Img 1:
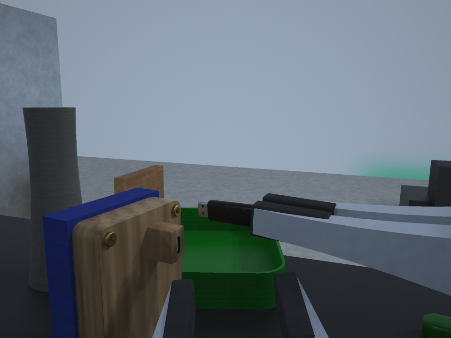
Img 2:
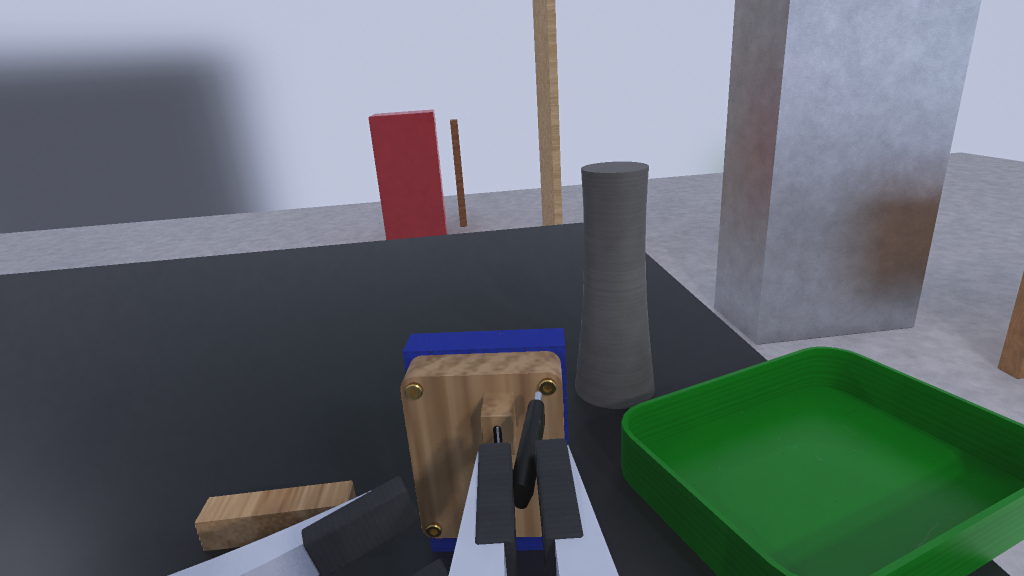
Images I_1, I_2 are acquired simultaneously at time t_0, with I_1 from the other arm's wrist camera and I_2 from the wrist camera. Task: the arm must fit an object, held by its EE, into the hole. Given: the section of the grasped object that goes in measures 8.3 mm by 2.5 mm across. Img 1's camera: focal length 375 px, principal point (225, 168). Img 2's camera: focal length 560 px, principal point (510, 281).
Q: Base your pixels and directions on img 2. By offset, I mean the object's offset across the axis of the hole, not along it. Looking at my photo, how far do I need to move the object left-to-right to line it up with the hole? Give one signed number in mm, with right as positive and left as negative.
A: -13.4 mm

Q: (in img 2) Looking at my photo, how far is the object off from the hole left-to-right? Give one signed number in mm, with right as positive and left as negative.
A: +13.4 mm

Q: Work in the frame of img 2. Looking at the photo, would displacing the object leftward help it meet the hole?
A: Yes

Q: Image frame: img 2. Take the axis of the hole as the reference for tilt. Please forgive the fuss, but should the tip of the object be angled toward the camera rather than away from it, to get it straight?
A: Yes

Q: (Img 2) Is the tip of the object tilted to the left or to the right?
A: The tip is tilted to the right.

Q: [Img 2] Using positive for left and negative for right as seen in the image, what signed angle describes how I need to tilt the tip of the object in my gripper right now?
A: 6.0°

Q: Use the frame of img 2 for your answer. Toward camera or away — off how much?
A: 16.7 mm toward the camera.
